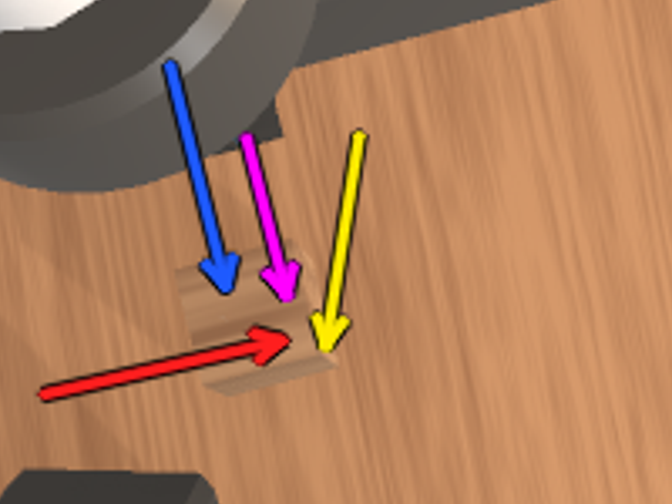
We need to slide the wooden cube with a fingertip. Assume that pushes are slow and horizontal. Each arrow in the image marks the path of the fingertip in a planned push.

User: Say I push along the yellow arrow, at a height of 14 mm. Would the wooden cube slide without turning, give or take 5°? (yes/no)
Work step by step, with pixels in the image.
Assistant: The push goes from (359, 135) to (325, 345).
In the image, it goes mostly down.
The center of mass is at (259, 319).
The push's line passes right of the center of mass.
Pushing down, right of the center of mass, turns it clockwise.
Answer: no
